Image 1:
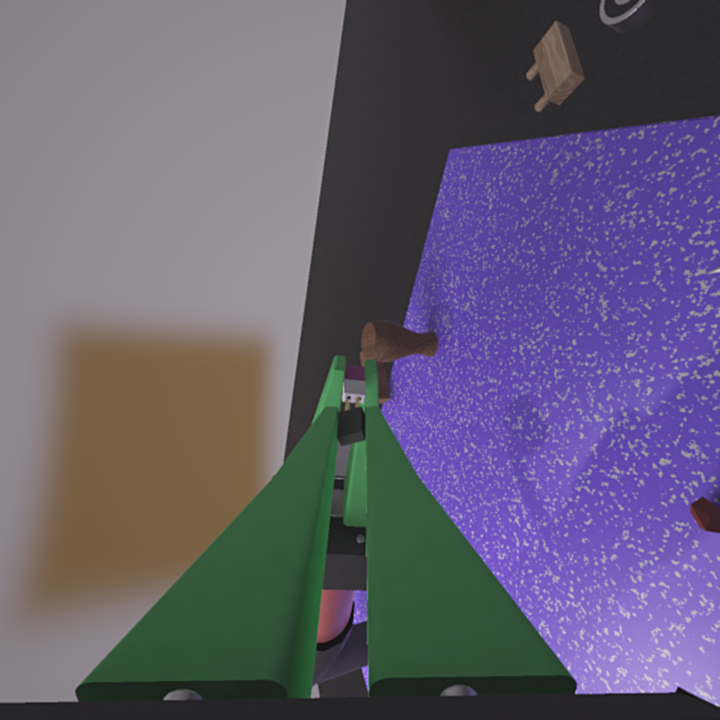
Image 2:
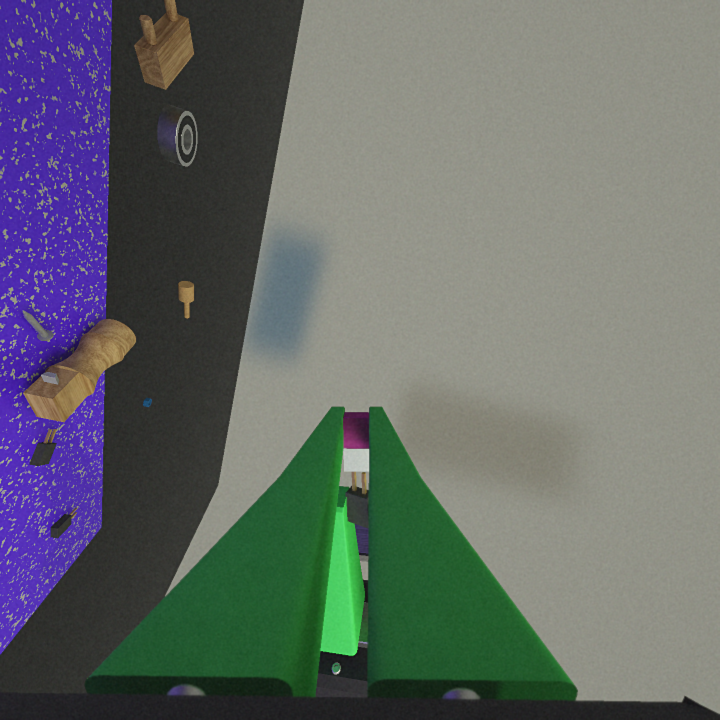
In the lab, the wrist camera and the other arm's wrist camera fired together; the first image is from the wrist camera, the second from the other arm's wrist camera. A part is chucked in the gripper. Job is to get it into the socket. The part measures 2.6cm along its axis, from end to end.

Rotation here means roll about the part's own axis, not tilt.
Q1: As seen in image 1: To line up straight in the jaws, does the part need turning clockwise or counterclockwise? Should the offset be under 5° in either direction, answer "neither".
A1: clockwise

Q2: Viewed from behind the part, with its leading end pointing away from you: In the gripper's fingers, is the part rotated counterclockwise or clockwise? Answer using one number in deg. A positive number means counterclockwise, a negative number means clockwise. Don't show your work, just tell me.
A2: 17

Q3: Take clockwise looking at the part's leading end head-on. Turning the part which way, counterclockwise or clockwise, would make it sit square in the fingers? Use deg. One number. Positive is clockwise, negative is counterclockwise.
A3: -17

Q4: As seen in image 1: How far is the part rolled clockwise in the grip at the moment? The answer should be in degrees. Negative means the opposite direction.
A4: -17
